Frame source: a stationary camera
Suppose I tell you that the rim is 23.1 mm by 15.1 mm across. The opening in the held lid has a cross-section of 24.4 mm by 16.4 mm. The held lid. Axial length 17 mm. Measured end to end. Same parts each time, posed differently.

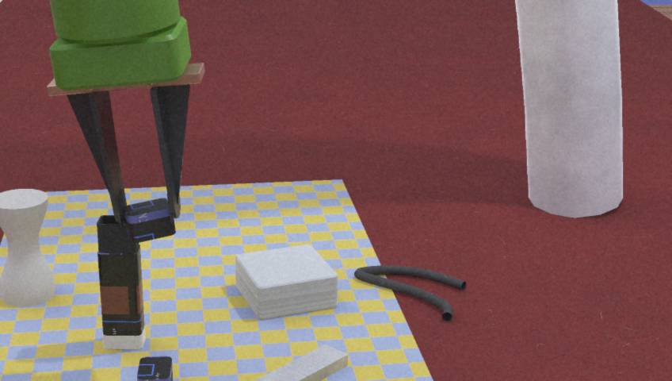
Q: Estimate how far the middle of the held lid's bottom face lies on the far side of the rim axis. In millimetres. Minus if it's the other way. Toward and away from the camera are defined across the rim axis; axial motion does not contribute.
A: -28.7
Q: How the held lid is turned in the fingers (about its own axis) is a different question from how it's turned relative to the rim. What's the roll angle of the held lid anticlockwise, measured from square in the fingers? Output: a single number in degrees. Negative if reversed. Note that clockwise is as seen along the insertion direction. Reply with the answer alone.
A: 21
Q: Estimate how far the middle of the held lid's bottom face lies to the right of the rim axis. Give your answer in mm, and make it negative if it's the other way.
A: 20.0
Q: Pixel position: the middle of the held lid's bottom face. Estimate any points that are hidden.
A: (151,233)

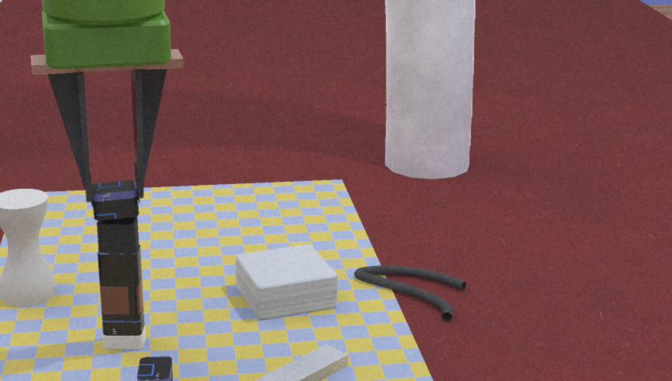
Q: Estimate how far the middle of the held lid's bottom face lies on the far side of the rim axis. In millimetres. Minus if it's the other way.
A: -2.4
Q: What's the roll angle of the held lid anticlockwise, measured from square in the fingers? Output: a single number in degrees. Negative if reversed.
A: -1
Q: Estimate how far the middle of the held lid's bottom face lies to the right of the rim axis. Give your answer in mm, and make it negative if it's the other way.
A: -0.4
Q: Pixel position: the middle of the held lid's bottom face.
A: (116,213)

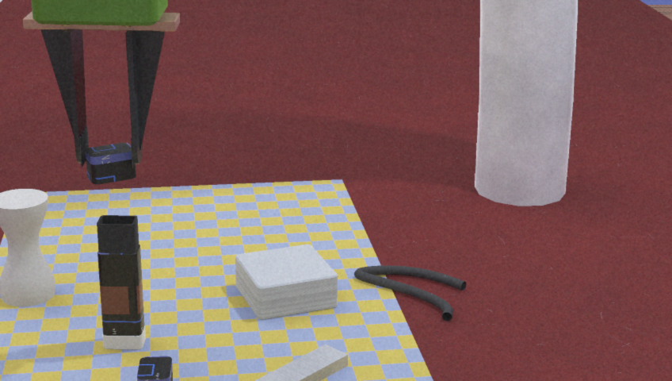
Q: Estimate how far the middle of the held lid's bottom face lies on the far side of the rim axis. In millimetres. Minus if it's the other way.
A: -3.5
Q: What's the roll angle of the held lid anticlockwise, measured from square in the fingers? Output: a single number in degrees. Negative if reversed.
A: 25
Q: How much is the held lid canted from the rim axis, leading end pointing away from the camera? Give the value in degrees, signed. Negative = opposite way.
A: 0
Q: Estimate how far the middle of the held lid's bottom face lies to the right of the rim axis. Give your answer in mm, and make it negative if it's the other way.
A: -1.6
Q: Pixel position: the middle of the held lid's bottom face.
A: (111,177)

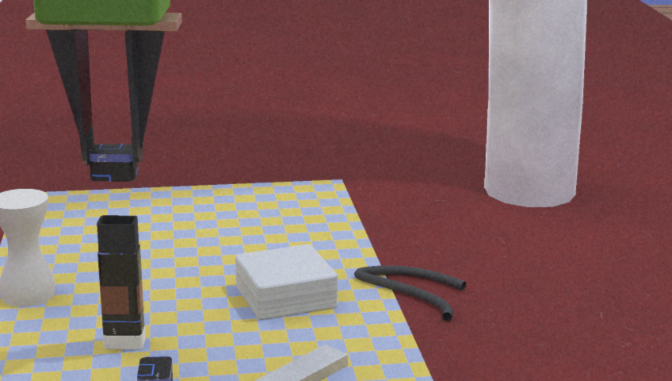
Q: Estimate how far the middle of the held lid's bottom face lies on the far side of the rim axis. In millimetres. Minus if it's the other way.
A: 0.0
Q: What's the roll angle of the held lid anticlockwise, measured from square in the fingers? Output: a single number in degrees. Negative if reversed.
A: 0
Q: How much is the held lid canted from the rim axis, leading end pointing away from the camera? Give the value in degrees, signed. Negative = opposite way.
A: 0
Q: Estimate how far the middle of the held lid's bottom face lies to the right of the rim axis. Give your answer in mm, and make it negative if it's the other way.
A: 0.0
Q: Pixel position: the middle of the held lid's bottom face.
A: (114,176)

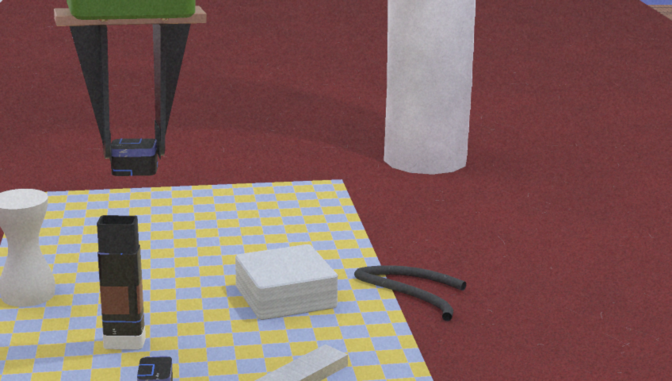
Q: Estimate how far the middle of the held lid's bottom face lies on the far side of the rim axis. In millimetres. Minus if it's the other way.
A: 4.2
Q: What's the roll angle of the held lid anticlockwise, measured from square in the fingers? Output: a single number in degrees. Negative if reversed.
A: -14
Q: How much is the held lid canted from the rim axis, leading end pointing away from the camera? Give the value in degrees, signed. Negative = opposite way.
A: 1
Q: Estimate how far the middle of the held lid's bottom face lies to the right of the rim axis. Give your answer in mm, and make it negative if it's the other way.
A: 12.4
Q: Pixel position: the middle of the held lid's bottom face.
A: (135,170)

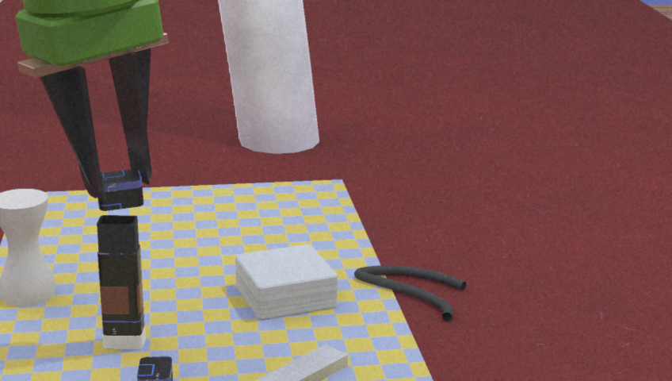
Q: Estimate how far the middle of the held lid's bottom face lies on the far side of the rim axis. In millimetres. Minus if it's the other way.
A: 0.8
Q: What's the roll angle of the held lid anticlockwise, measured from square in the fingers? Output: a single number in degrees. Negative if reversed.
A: -23
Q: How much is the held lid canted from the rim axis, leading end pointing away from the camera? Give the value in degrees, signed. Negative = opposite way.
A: 3
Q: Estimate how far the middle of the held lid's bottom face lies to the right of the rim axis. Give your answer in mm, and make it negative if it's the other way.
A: 2.8
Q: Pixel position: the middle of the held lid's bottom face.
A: (120,202)

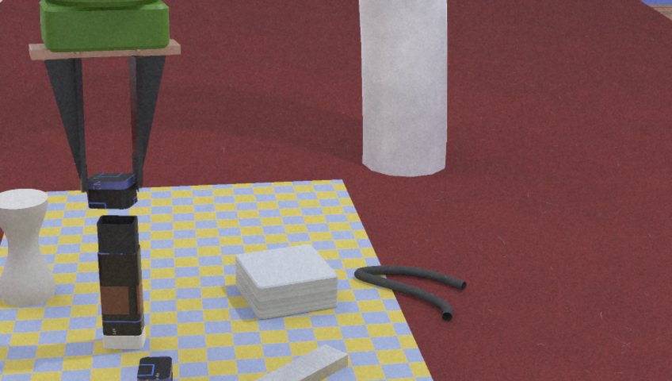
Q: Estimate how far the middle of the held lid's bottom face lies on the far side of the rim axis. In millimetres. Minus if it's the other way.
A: -0.7
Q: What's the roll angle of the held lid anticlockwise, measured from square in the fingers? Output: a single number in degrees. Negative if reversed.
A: -30
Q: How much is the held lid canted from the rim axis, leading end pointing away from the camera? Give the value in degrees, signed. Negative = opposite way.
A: -5
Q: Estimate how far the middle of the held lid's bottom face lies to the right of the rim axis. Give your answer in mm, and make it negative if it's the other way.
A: -1.8
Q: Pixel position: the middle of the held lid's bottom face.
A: (113,204)

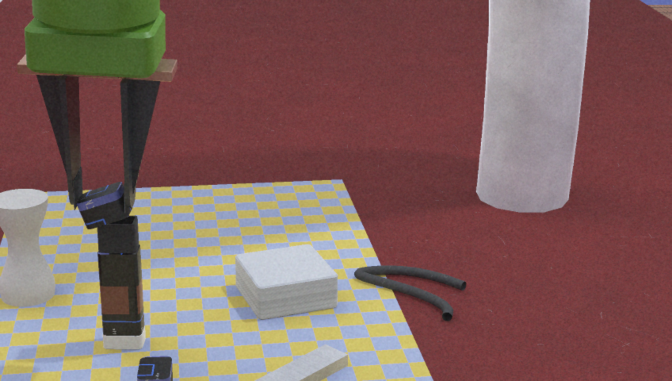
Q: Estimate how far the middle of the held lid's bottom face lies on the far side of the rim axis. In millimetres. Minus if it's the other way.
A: -18.0
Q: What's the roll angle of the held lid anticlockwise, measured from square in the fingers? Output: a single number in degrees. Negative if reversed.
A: 0
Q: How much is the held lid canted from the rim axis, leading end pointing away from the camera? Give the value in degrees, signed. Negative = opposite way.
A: -5
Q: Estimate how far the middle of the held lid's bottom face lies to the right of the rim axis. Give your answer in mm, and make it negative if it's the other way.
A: -4.1
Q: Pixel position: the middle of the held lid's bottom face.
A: (110,218)
